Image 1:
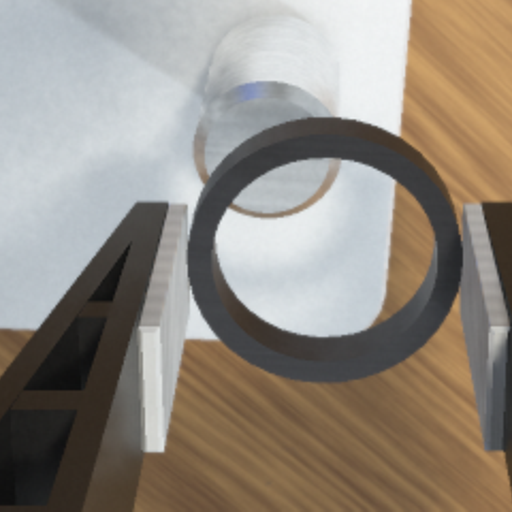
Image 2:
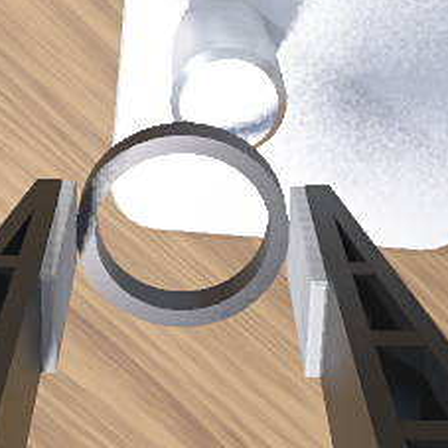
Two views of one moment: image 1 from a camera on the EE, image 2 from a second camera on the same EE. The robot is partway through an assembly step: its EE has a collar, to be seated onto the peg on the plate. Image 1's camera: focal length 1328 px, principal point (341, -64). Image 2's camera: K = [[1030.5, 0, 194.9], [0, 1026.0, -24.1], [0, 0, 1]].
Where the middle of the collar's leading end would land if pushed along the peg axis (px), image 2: (182, 128)
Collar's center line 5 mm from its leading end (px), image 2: (182, 231)
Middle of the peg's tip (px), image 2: (229, 105)
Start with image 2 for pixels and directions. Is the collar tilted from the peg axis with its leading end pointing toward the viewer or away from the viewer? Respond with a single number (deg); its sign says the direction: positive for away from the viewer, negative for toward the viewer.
0
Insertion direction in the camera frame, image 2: [-0.01, -0.26, 0.96]
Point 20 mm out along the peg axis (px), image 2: (233, 148)
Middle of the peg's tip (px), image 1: (267, 156)
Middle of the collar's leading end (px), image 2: (182, 216)
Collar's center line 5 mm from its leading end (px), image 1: (325, 259)
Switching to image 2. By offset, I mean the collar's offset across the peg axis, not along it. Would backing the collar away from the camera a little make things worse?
Yes
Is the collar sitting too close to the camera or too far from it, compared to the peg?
Too far
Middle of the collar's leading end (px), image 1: (325, 239)
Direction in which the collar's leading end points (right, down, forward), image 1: [-0.01, -0.26, 0.96]
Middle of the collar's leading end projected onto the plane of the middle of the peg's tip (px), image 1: (325, 126)
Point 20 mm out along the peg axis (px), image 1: (261, 215)
